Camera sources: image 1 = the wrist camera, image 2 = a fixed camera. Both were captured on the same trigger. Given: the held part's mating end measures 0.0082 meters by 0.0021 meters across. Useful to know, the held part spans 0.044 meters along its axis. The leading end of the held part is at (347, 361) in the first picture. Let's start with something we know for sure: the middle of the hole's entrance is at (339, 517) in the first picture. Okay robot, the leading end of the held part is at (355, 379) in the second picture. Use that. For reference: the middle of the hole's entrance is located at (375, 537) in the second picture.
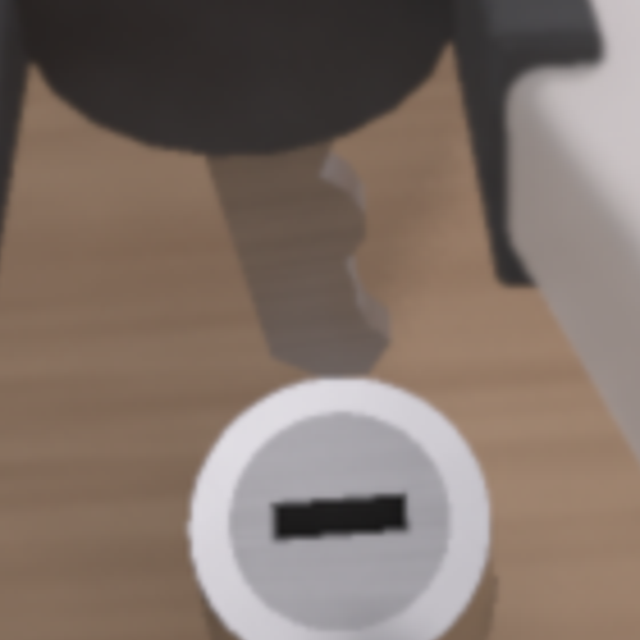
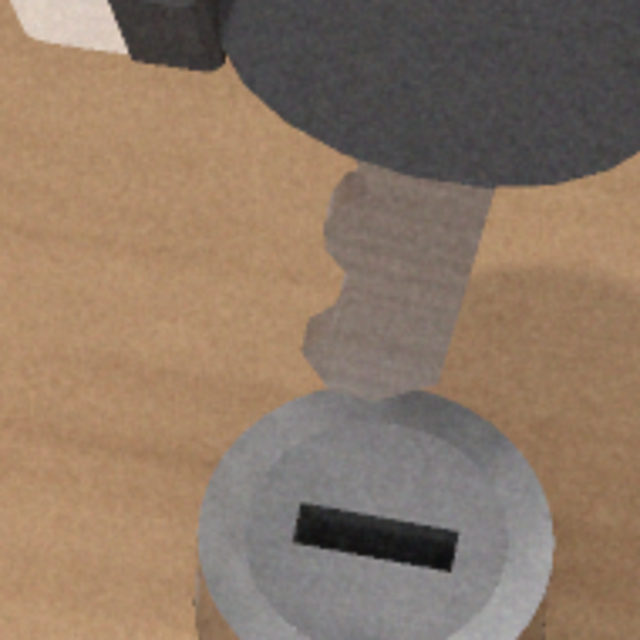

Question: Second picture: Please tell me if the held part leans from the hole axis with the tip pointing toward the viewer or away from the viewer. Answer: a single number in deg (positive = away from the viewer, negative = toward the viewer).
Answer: -1

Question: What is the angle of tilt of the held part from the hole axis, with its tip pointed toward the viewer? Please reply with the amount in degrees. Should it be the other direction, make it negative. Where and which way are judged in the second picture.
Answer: 1

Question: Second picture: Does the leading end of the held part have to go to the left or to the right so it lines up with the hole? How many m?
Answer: Right, 0.002 m

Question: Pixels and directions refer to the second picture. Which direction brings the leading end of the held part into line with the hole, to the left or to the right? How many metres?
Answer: Right, 0.002 m

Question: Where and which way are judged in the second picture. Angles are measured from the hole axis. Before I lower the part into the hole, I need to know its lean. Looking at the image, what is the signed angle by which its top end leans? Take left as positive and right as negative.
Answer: -6°

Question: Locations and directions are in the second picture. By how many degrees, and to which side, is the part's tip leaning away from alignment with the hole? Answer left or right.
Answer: 6 degrees, left
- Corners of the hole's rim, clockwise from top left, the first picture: (270, 502), (405, 492), (409, 532), (272, 542)
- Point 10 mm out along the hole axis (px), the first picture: (326, 424)
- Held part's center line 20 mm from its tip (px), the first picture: (284, 152)
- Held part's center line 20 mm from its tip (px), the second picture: (412, 173)
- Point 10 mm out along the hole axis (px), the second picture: (383, 444)
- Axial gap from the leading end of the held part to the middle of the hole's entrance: 0.016 m
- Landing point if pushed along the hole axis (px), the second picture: (344, 531)
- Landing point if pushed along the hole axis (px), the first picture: (366, 515)

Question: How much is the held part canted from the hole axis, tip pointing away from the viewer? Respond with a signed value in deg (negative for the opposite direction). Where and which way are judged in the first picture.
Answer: 1
